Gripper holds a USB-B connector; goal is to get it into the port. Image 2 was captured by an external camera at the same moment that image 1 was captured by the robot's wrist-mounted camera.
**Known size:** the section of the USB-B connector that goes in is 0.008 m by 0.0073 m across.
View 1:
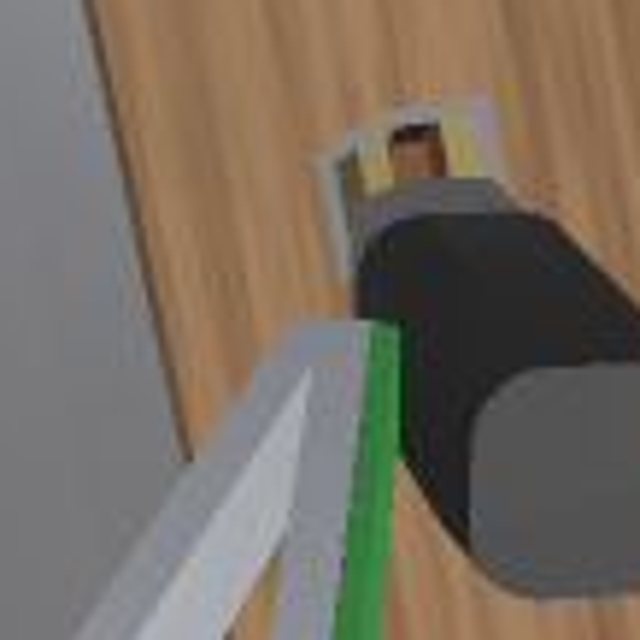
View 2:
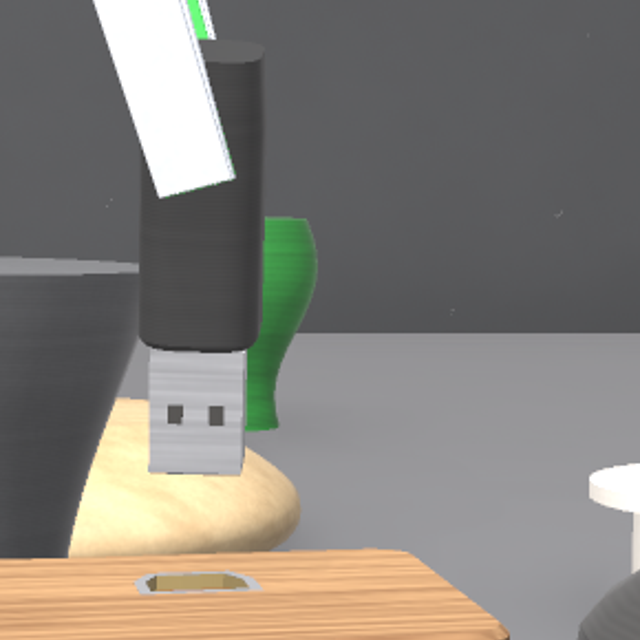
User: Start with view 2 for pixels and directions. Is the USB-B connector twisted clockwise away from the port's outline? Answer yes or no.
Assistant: Yes
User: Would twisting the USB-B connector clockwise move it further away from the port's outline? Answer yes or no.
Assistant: Yes
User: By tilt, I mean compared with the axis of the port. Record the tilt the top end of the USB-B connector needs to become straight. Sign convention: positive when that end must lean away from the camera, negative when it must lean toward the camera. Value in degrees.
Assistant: 14°
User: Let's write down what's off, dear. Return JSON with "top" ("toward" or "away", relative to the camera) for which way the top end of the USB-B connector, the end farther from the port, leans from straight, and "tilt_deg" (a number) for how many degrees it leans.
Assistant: {"top": "toward", "tilt_deg": 14}
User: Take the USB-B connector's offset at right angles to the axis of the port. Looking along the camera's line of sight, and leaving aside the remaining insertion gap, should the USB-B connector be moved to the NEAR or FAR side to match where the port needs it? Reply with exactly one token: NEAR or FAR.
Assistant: FAR
